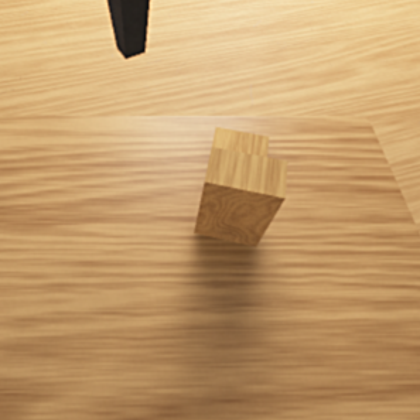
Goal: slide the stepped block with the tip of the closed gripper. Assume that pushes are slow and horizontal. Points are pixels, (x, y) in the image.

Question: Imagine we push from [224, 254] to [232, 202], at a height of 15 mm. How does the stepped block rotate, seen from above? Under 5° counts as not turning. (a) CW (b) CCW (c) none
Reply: c

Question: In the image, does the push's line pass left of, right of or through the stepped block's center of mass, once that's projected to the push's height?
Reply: Through it

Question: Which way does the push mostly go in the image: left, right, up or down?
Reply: up
